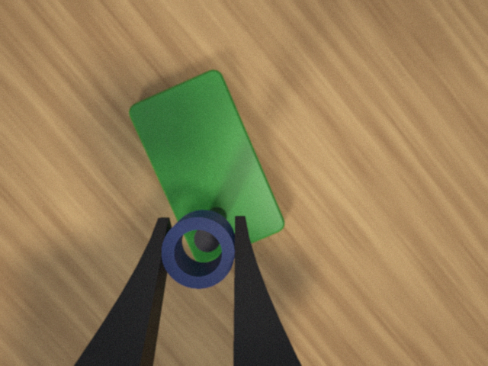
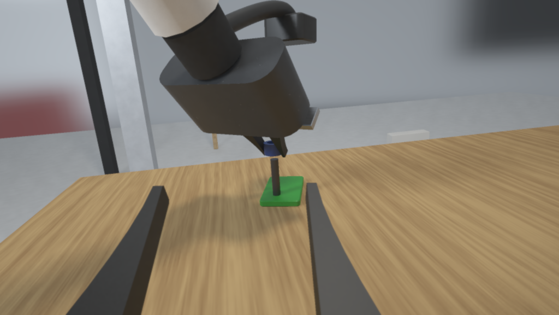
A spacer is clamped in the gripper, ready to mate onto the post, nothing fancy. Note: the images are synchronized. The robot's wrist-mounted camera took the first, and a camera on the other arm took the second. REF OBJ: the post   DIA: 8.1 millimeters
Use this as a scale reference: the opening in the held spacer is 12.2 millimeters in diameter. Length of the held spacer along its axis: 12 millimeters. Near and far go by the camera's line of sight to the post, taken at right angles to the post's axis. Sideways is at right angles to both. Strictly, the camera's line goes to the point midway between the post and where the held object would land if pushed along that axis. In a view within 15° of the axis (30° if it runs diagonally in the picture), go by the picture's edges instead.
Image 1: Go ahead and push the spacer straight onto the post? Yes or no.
Yes. It's lined up and straight, so push it straight on.
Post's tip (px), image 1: (207, 239)
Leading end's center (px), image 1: (203, 241)
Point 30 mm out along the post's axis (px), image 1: (192, 272)
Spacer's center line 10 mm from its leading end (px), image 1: (199, 251)
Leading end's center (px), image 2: (273, 153)
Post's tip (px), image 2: (274, 159)
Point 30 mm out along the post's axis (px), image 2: (272, 129)
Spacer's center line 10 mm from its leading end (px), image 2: (273, 144)
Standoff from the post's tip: 5.1 mm
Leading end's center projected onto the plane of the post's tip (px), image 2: (274, 158)
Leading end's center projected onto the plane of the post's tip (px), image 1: (205, 237)

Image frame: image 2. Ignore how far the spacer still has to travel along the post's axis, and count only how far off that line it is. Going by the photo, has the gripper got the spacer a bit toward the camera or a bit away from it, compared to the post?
A bit away from the camera, 0.8 mm.

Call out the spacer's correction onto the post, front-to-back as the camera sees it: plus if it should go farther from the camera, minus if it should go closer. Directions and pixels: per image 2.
-0.8 mm
